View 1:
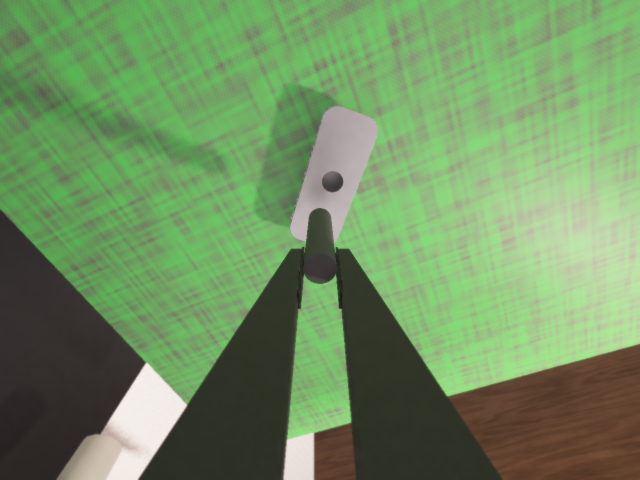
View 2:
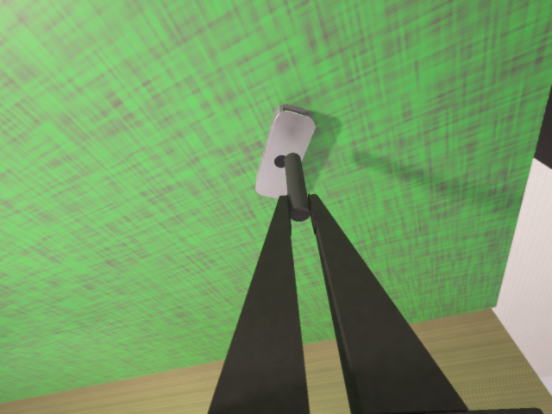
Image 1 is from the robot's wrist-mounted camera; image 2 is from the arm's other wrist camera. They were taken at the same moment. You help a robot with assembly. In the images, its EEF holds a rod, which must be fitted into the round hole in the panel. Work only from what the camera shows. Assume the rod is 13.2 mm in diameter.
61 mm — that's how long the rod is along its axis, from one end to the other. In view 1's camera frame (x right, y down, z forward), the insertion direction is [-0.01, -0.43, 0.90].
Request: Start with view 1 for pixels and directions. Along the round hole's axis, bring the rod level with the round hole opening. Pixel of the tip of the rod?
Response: [319, 205]
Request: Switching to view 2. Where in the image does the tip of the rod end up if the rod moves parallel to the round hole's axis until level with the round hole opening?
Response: [290, 145]
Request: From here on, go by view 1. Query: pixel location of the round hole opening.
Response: [332, 181]
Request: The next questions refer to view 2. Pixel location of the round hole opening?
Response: [281, 161]
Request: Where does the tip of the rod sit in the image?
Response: [292, 159]
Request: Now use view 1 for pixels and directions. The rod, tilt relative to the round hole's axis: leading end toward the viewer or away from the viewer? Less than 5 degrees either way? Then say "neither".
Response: neither
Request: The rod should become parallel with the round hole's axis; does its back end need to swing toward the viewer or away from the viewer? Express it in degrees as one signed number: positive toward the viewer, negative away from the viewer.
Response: -2.9
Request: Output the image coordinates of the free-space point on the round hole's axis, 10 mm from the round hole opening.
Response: [333, 186]
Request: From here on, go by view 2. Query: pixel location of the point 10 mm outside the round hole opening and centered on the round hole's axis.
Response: [281, 167]
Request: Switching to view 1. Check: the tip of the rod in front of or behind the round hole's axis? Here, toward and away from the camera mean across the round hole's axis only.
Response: Behind
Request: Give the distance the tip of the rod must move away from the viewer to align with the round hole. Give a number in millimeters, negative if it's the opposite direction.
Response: -14.7
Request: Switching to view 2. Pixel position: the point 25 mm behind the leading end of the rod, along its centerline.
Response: [295, 179]
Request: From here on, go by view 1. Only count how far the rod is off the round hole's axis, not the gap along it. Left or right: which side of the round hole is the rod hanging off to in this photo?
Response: left
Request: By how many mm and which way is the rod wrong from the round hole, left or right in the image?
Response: 9.7 mm left
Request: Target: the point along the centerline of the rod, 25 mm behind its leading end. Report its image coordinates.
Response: [319, 234]
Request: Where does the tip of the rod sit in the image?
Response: [319, 219]
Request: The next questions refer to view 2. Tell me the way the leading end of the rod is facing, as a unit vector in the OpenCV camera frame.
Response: [-0.03, -0.69, 0.72]
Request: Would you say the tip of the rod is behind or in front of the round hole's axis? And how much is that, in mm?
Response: In front, 14.9 mm
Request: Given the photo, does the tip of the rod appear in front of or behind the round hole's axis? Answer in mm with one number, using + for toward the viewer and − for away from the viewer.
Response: 14.9
